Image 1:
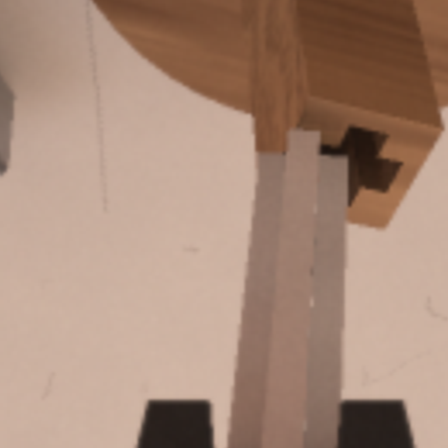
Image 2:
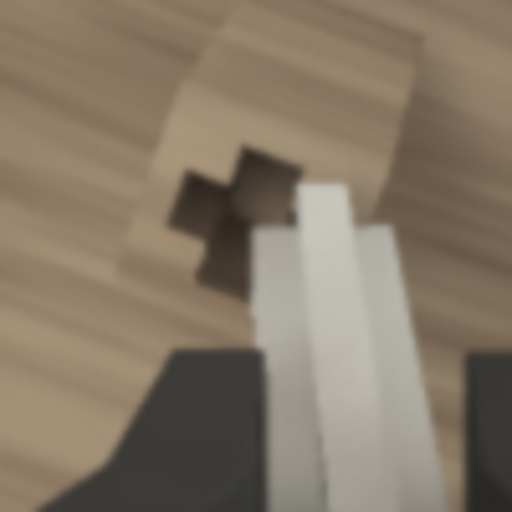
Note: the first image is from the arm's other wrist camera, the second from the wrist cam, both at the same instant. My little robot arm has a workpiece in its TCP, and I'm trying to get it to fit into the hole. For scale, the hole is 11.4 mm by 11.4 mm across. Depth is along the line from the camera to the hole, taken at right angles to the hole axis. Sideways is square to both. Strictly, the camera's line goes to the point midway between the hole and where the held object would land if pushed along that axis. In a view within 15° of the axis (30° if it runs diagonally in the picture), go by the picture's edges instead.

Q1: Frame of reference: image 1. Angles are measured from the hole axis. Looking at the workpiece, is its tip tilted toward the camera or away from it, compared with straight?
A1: away
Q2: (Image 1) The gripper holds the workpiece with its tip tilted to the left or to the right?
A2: The tip is tilted to the right.
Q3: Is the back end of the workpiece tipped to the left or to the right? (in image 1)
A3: left
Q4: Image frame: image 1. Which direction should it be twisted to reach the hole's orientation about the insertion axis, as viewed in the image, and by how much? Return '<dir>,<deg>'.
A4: clockwise,19
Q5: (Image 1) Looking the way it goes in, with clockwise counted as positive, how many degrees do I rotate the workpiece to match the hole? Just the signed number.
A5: +19
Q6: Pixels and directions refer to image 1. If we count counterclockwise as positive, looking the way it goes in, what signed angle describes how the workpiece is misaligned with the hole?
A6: 19°
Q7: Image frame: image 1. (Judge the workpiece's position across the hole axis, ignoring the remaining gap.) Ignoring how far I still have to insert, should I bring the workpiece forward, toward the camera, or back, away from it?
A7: I should bring it back.
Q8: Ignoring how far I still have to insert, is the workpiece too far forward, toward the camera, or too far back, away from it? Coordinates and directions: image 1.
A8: It's too far forward.
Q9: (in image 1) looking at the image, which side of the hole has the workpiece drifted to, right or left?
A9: left
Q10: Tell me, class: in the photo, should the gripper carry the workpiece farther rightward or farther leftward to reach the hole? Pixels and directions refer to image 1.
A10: It should carry it farther rightward.
